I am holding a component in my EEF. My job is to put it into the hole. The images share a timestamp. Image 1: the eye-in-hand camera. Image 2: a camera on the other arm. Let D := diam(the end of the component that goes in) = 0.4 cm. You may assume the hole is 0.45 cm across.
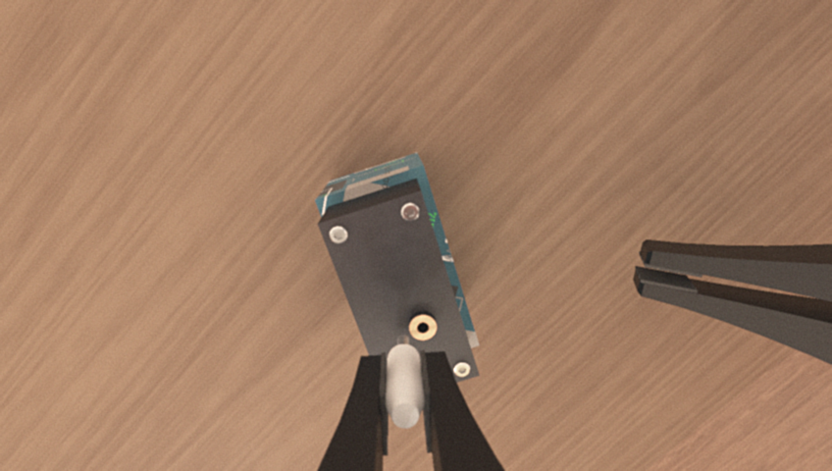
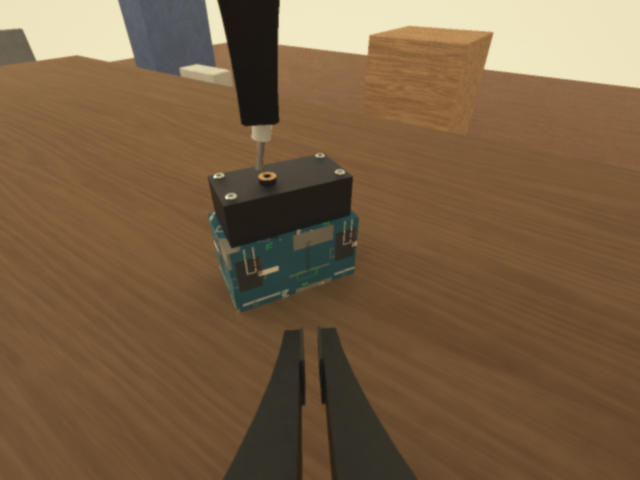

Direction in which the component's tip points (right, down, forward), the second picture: [-0.16, 0.81, 0.57]
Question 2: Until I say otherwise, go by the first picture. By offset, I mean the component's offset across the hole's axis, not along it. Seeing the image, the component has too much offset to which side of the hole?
The left
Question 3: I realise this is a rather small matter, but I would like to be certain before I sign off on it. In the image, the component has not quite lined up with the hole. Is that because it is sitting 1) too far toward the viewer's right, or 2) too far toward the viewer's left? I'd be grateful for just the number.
2
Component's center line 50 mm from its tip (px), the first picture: [405, 411]
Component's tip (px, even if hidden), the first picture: [403, 339]
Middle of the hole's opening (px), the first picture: [423, 327]
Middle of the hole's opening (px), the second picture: [267, 176]
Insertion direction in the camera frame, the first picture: [-0.05, -0.28, 0.96]
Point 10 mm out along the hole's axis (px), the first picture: [425, 342]
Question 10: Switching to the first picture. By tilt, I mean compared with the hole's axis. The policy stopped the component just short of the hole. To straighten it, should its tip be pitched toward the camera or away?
Its tip should be pitched toward the camera.
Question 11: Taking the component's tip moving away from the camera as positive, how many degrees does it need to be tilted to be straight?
-9°
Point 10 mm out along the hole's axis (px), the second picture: [265, 158]
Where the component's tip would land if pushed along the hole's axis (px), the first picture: [403, 338]
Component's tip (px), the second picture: [259, 170]
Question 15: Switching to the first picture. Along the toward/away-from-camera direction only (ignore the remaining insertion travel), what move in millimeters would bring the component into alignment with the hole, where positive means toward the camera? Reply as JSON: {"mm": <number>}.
{"mm": 3.5}
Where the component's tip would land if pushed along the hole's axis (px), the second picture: [259, 170]
